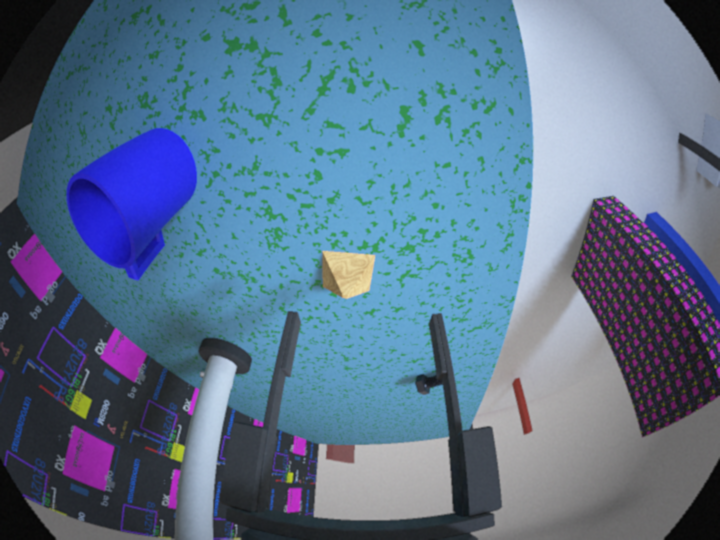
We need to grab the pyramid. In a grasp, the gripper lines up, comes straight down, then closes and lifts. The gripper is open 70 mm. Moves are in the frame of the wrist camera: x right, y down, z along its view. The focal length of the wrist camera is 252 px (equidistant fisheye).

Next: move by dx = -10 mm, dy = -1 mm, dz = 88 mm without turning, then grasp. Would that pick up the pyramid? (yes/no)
no

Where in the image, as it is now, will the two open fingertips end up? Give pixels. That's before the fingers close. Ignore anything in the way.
(312, 297) and (391, 299)

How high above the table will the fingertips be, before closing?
19 mm

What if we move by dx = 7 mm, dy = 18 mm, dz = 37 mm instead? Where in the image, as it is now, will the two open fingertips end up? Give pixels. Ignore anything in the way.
(322, 332) and (423, 333)

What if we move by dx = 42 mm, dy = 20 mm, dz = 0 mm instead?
(377, 352) and (493, 347)
